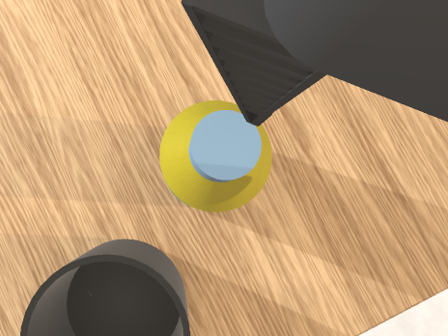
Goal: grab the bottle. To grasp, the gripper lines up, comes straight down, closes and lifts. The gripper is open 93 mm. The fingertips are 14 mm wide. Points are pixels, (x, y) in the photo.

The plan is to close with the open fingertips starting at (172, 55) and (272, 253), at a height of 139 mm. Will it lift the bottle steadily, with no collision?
Yes.
